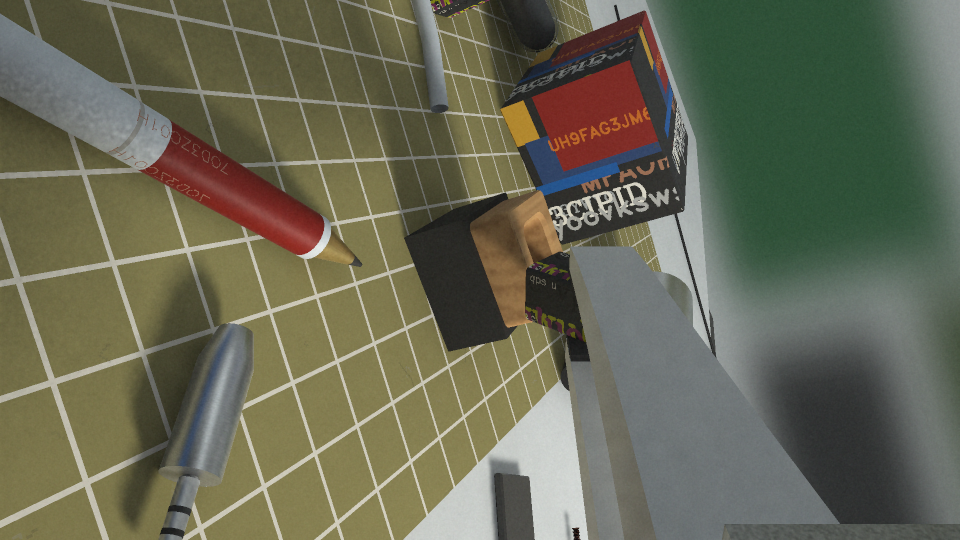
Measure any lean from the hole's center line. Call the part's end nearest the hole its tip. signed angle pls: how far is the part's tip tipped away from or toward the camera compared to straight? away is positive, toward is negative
+18°

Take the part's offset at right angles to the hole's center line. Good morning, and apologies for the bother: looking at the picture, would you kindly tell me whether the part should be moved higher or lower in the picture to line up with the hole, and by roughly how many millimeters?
Higher, by 9.1 mm

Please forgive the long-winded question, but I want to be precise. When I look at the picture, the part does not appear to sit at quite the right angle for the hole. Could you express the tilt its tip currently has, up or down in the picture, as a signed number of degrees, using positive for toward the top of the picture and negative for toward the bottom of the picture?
+27°

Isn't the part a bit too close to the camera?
Yes

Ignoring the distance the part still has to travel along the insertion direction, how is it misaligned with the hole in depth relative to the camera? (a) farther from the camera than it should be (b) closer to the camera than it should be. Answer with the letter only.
b

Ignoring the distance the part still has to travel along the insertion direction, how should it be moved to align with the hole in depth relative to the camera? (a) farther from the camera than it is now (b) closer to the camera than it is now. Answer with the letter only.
a
